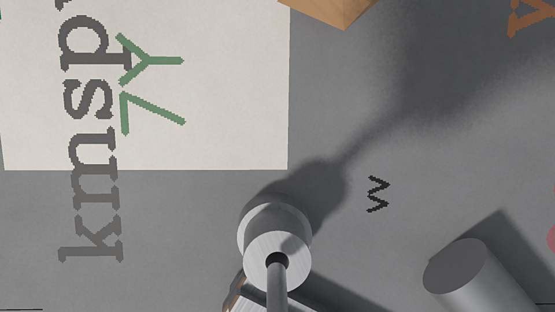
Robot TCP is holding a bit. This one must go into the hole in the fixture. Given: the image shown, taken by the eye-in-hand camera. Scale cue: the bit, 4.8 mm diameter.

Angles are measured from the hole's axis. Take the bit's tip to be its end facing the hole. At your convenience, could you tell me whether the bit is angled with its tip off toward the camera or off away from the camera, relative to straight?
Away

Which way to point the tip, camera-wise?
Toward the camera.

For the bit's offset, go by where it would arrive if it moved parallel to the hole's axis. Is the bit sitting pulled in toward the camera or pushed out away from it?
Pulled in toward the camera, 1 mm.

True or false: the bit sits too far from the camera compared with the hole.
False

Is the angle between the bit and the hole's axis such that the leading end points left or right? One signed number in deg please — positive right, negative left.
2

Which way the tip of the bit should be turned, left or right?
It should be turned to the left.
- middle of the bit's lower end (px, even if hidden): (276, 270)
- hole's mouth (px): (277, 262)
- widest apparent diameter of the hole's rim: 24 px
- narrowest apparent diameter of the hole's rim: 22 px
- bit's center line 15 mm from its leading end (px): (277, 299)
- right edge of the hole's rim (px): (289, 261)
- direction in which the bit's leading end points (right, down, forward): [0.00, -0.23, 0.97]
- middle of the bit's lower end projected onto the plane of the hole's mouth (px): (275, 259)
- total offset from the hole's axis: 1 mm
